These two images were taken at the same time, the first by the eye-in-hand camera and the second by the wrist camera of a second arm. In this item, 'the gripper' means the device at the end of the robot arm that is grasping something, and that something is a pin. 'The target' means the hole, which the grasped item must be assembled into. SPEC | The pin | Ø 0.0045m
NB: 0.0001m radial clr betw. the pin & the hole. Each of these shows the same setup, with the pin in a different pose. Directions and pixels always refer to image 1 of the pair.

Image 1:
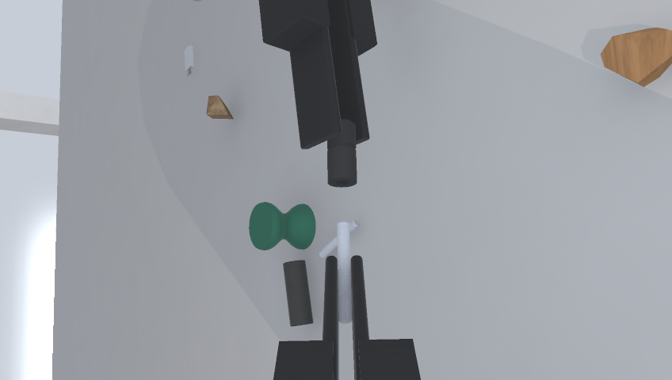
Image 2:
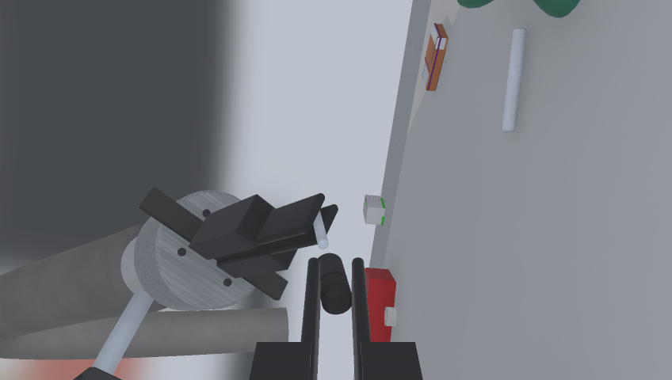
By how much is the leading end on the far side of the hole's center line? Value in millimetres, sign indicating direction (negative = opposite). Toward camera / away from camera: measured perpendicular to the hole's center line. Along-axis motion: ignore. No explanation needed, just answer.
0.0
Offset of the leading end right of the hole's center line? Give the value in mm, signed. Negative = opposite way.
0.0
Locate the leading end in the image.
(343, 221)
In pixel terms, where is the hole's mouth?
(342, 182)

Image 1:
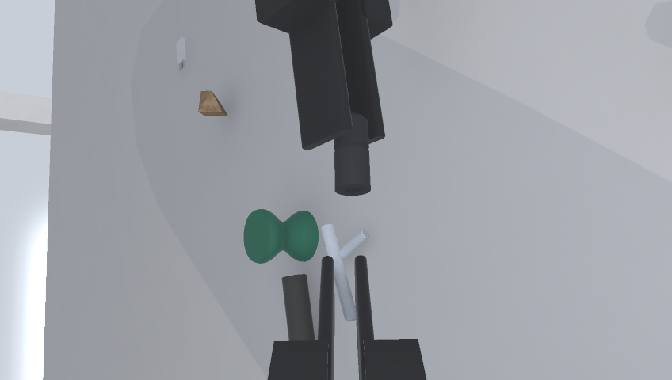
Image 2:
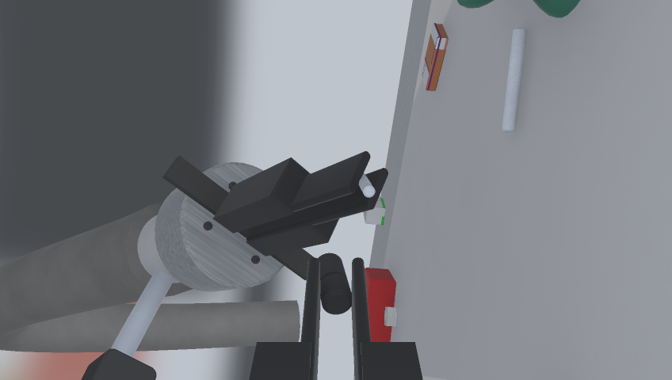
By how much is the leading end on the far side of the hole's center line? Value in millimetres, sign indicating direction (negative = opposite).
31.3
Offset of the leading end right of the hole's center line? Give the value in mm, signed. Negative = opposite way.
-8.8
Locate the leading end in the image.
(326, 225)
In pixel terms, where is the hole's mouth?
(352, 190)
